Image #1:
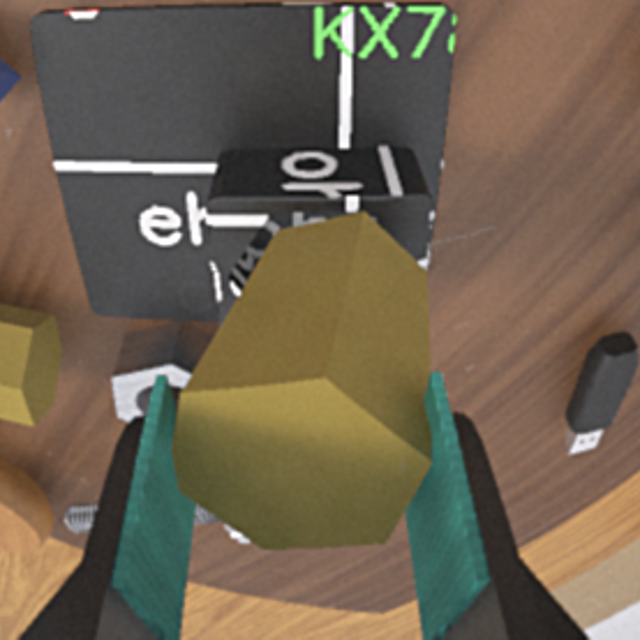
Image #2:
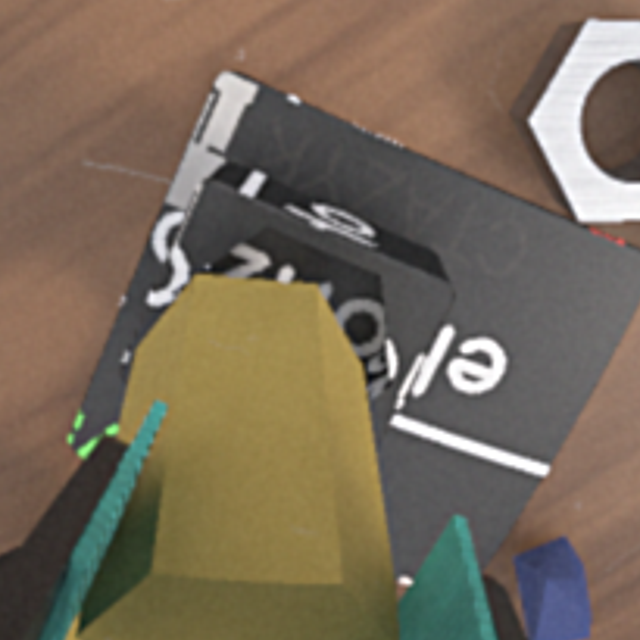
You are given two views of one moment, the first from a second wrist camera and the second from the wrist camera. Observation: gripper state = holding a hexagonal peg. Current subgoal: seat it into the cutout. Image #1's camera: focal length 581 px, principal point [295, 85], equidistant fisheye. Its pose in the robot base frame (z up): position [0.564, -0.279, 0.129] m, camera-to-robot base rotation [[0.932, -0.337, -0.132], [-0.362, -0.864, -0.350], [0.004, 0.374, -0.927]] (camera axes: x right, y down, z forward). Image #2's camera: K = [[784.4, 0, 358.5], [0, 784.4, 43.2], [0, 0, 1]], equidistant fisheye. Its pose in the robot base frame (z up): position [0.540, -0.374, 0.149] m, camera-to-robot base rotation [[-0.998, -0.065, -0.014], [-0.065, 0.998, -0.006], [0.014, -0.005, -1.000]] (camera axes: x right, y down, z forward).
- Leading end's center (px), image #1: [340, 289]
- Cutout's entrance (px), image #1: [319, 277]
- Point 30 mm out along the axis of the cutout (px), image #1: [328, 431]
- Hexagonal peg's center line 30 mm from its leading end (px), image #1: [307, 415]
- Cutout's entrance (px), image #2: [282, 341]
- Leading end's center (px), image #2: [249, 359]
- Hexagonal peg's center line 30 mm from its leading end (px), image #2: [243, 564]
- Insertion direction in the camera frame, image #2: [-0.01, 0.00, 1.00]
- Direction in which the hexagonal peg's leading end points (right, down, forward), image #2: [-0.09, -0.28, 0.95]
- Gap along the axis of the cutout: 5.1 mm
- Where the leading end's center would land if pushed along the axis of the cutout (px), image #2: [254, 343]
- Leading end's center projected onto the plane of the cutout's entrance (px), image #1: [338, 268]

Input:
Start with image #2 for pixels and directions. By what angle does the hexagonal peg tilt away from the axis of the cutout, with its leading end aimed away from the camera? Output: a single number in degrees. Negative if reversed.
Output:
-15

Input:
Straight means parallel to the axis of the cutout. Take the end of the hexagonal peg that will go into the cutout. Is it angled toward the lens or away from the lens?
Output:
Toward the lens

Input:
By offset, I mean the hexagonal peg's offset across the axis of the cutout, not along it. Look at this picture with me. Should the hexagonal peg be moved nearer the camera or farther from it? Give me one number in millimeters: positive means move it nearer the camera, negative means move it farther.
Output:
+1.3 mm

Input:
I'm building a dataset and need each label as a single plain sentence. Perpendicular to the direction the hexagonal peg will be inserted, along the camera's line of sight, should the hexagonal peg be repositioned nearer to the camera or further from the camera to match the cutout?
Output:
It should be repositioned nearer to the camera.

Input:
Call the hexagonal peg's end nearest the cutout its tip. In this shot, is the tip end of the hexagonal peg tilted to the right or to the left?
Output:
It's tilted to the left.

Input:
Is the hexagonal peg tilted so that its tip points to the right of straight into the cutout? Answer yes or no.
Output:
no

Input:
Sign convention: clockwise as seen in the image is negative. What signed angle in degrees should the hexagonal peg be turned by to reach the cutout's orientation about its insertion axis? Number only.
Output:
-18

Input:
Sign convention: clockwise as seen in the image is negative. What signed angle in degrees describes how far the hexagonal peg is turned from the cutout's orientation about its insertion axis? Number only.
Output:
18

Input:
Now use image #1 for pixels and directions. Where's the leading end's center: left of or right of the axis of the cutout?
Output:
Right

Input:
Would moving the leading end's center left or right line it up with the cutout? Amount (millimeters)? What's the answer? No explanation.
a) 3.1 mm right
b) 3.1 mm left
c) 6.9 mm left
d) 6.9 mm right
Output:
b
